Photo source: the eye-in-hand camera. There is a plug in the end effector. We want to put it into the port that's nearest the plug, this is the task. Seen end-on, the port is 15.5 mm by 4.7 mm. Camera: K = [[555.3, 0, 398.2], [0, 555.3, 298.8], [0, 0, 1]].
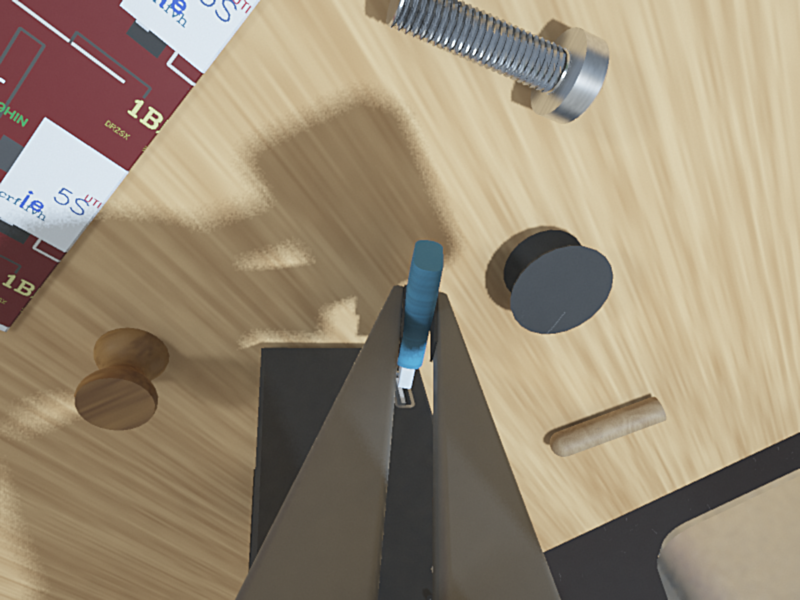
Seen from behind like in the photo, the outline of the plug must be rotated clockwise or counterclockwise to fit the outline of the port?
counterclockwise
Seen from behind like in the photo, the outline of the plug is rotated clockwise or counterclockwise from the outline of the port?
clockwise
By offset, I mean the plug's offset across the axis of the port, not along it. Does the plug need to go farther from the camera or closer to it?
Farther from the camera, by 0.8 mm.
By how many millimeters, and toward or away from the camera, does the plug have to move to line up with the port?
0.8 mm away from the camera.
